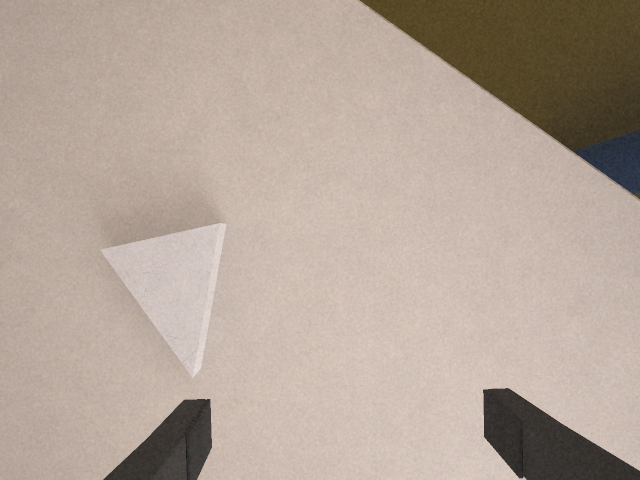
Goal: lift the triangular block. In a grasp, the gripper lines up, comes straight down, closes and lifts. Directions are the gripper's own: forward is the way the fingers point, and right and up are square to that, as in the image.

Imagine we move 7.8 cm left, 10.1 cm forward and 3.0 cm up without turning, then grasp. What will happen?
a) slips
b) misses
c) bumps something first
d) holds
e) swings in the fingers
d

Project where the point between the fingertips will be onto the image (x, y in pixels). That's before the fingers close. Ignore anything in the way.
(188, 290)
